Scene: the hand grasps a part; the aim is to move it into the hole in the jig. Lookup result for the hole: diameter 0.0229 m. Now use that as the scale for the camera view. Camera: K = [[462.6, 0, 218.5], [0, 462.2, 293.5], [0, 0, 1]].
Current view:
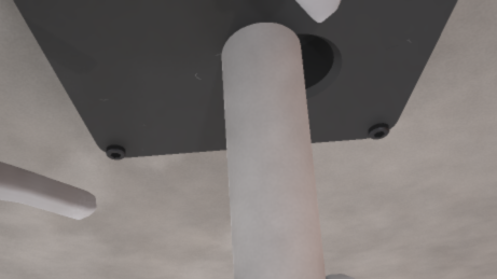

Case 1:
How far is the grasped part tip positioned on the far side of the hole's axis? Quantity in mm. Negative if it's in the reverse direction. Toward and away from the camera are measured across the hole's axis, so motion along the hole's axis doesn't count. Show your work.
Leading end at (260, 54), hole at (293, 71)
Gap along the axis ≈ 0.2 mm
Pushed straight in, it lands at (260, 54)
Its miss has a component of 23.0 px nearer to the camera
Scale that way ≈ 2.61 px/mm
Offset = 23.0 / 2.61 = 8.8 mm
Answer: -8.8

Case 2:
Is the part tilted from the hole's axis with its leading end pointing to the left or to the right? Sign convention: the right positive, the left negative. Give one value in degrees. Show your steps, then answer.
Leading end at (260, 54)
50 mm back along its center line: (275, 228)
If it were straight, that would be at (275, 228)
The difference has a component of 0.0 px to the left
At about 4.2 px/mm, that's 0.0 / 4.2 = 0.0 mm
Its tail end leans asin(0.0 / 50) = 0° that way
Answer: 0

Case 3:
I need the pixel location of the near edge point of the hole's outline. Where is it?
(291, 41)

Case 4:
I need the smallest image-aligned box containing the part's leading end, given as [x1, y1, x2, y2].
[221, 22, 300, 82]

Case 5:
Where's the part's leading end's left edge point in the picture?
(222, 61)

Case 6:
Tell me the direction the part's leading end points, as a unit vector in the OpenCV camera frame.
[-0.05, -0.97, 0.25]

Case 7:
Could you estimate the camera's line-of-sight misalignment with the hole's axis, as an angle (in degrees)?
51

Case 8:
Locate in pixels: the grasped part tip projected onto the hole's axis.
(293, 72)
